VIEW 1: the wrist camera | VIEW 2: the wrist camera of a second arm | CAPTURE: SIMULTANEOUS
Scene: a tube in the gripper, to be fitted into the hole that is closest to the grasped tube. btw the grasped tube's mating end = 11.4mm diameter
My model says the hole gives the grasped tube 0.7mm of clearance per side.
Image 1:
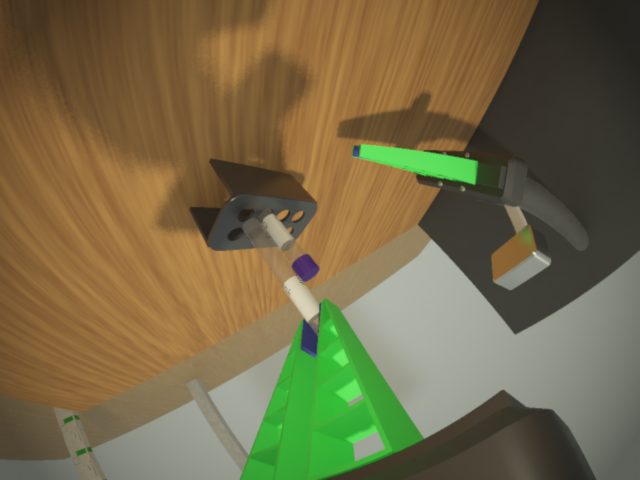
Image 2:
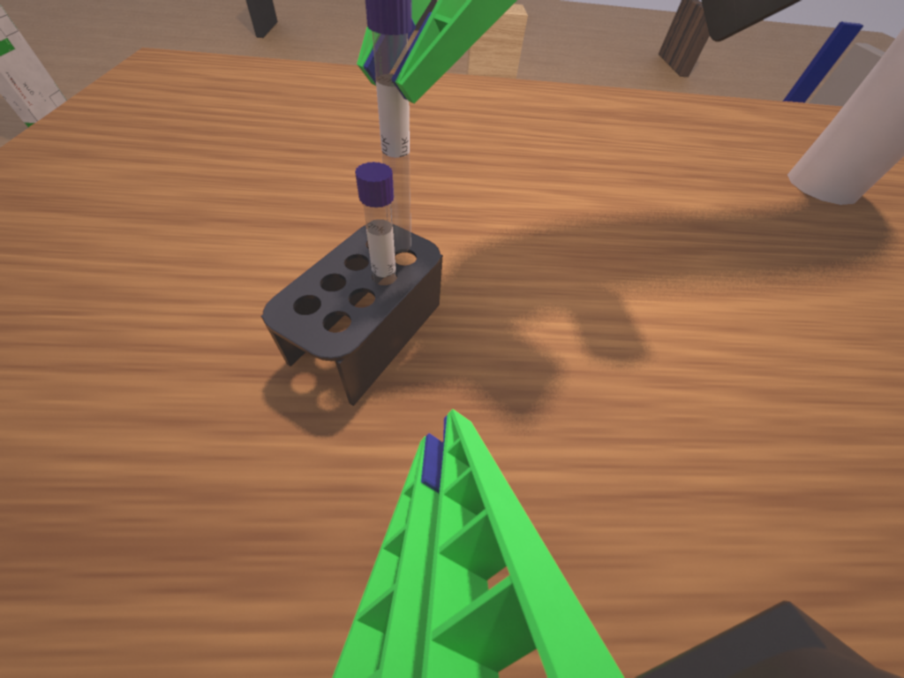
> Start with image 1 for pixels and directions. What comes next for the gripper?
Move the tube 1 mm right and 2 mm towards the camera. Then slide it straight in.
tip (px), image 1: [250, 224]
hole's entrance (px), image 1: [246, 214]
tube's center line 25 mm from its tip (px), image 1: [269, 251]
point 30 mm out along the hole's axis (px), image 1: [268, 247]
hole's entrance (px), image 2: [404, 256]
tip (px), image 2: [400, 245]
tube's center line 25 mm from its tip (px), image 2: [398, 203]
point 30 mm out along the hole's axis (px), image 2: [402, 207]
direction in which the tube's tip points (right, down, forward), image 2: [-0.08, 0.59, 0.81]
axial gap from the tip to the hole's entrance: 7 mm
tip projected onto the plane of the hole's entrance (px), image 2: [400, 256]
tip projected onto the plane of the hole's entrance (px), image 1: [245, 217]
